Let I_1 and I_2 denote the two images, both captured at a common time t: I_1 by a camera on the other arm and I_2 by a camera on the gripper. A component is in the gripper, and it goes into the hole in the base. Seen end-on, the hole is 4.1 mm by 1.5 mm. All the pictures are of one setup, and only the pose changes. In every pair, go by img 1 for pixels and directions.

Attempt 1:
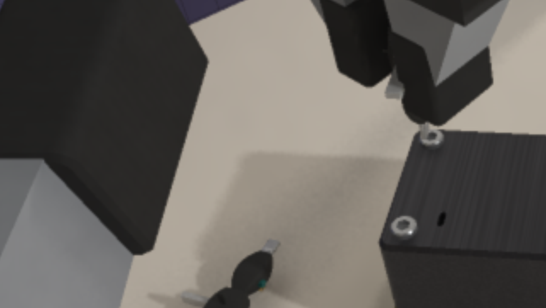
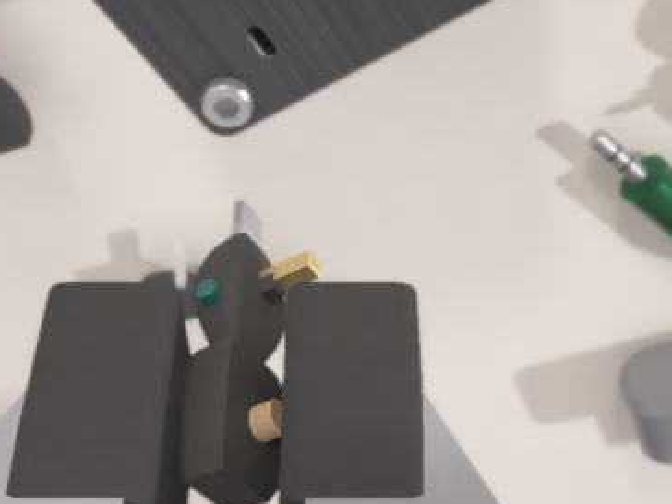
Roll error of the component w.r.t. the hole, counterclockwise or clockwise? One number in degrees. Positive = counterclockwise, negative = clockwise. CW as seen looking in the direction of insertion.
0
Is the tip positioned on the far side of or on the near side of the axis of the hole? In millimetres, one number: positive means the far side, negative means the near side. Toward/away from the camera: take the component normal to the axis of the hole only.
0.0
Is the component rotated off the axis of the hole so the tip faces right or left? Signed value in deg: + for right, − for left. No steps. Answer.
0
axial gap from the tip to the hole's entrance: 27.6 mm

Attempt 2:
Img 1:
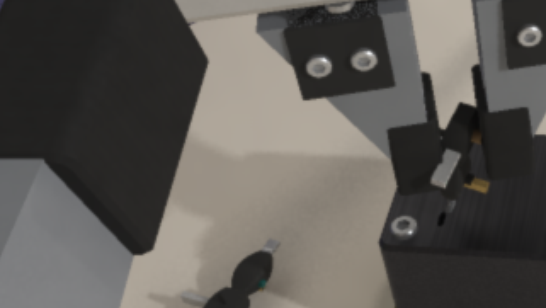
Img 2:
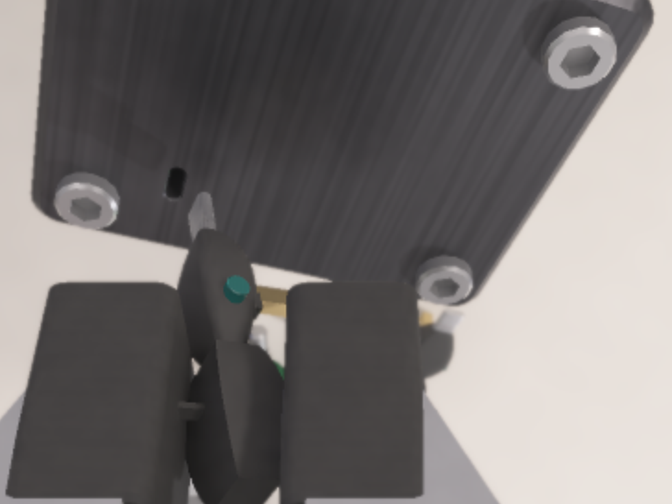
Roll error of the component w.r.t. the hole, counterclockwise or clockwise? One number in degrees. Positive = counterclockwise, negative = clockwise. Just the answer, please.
-9
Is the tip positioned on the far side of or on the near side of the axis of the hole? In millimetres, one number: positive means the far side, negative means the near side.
0.1
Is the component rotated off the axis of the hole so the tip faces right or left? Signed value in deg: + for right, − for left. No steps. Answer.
-11
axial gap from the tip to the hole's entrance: 3.1 mm
